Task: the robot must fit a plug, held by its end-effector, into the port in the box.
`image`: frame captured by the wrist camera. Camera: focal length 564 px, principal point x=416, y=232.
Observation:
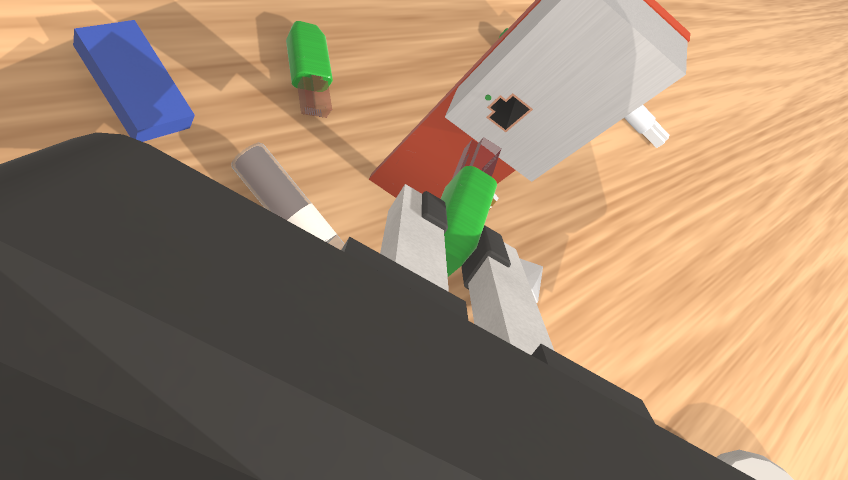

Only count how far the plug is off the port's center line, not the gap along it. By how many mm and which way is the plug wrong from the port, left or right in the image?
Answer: 3.6 mm left

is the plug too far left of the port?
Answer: yes

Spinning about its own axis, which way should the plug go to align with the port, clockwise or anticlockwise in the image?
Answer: It should go clockwise.

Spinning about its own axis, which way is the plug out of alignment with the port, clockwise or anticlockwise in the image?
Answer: It's out anticlockwise.

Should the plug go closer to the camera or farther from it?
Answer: Closer
